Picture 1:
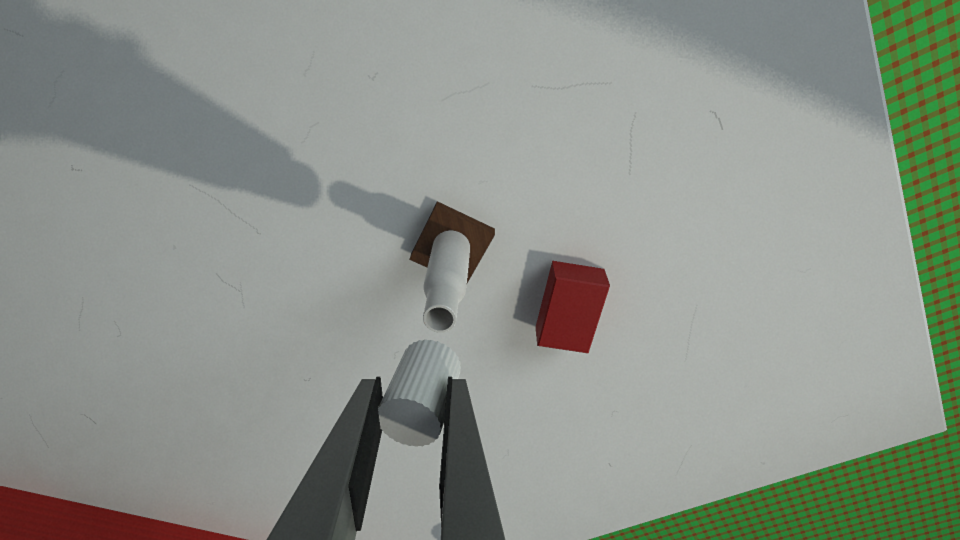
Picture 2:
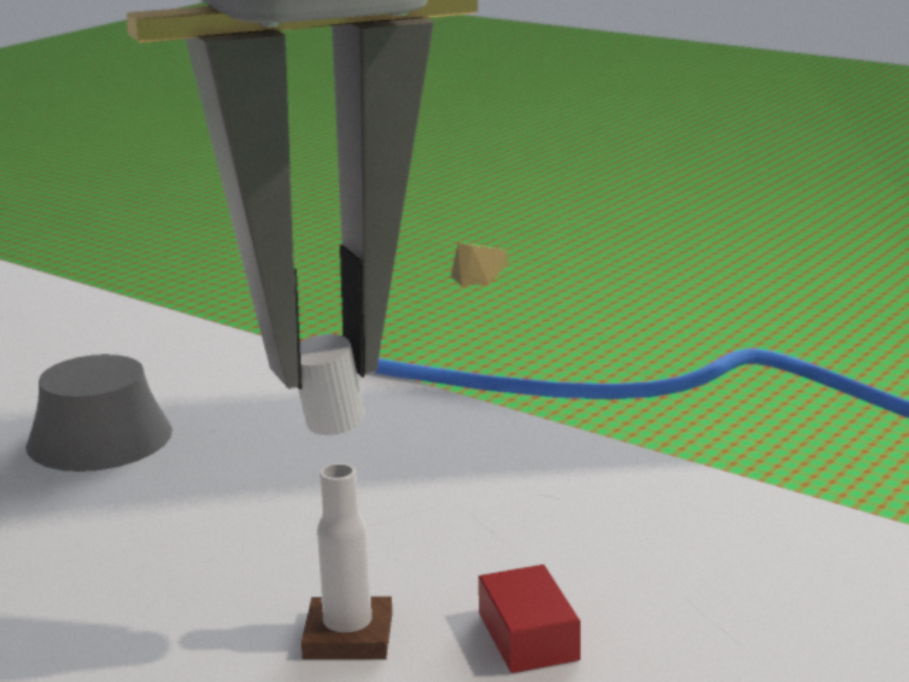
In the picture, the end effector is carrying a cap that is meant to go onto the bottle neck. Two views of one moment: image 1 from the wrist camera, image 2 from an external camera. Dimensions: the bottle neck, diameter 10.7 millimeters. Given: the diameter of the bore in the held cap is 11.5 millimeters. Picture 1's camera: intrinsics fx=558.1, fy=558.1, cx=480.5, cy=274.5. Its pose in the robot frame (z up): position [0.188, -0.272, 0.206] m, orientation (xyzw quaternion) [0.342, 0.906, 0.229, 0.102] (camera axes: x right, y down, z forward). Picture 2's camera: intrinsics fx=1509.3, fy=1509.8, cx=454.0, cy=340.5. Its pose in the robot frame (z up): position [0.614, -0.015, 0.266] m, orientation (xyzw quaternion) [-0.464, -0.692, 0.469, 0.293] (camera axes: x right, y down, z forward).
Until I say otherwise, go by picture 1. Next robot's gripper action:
Tilt the cap's rear end 8 degrees right and 5 degrees closer to the camera, pivoting on its leading end. Move the cap 3 mm closer to the camera. Then push it straight on.

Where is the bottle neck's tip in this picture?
(439, 319)

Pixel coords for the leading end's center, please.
(432, 362)

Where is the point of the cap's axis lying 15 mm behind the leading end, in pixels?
(417, 399)

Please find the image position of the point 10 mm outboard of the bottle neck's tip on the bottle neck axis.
(436, 337)

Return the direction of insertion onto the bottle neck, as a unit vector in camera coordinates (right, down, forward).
[0.03, -0.48, 0.87]

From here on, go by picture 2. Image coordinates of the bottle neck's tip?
(337, 471)

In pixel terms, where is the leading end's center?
(335, 418)

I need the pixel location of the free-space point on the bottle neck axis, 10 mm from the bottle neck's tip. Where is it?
(335, 440)

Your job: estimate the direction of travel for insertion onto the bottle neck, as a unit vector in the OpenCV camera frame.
[0.03, 0.92, 0.39]

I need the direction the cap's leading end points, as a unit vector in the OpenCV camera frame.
[0.15, 0.86, 0.49]

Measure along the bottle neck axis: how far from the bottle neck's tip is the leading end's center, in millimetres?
19 mm

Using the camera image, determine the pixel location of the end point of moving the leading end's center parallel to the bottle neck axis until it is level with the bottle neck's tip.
(339, 475)

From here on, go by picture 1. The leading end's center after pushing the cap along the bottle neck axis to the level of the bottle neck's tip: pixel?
(438, 326)
